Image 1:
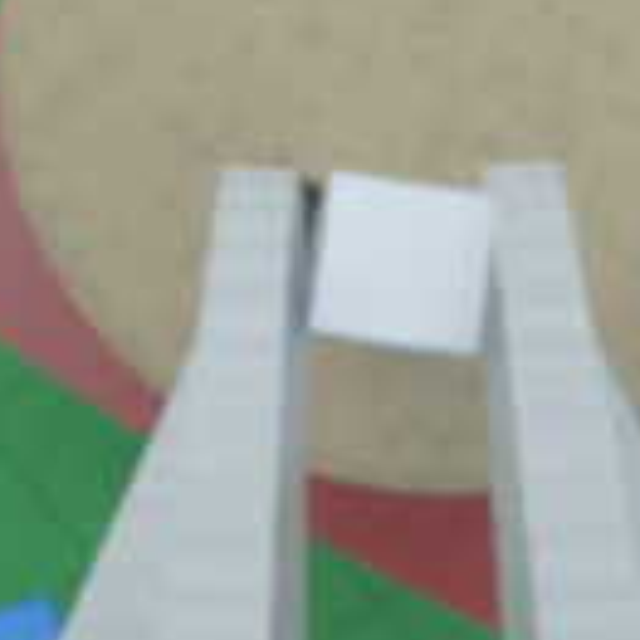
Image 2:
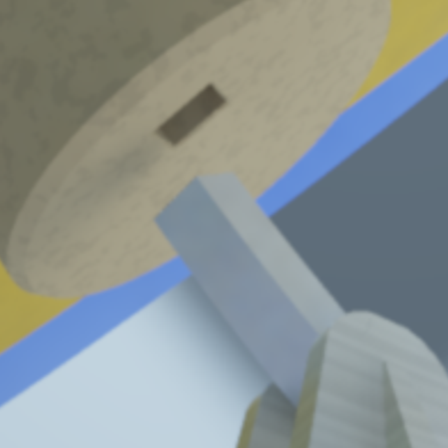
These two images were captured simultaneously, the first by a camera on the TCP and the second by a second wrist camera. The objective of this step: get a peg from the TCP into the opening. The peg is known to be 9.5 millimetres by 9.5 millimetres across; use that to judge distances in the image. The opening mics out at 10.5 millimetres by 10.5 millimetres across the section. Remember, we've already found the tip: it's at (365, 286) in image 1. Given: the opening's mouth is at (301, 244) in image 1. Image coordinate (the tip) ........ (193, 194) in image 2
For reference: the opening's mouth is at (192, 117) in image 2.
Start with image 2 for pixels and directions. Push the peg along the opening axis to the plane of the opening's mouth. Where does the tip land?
(154, 146)
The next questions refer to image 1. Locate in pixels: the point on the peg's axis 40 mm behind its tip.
(402, 265)
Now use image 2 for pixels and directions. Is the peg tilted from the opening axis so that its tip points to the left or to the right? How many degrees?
right, 3°
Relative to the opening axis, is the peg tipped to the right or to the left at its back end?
left
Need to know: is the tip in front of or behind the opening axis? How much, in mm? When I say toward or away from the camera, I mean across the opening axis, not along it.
in front, 0.3 mm
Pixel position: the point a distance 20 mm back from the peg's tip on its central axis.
(281, 310)
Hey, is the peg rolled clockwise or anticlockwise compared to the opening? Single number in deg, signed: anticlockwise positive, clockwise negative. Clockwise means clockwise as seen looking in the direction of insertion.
22
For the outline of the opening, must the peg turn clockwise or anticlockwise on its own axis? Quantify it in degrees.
clockwise, 22°
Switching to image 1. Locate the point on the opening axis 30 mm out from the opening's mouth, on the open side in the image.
(286, 207)
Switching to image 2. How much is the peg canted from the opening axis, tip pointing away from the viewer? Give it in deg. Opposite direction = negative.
0
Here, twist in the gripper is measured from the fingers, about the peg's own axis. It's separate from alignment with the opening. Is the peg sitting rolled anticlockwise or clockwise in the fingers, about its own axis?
clockwise
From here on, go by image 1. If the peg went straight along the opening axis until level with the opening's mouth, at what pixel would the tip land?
(365, 293)
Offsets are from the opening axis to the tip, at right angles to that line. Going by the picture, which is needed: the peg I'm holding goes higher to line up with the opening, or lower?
higher
